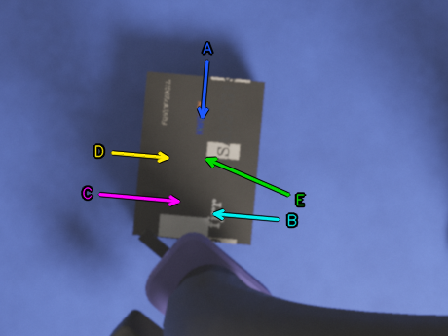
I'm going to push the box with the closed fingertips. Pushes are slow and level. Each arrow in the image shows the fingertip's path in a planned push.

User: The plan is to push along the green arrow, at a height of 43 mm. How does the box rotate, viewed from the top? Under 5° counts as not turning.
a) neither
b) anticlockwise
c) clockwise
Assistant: a
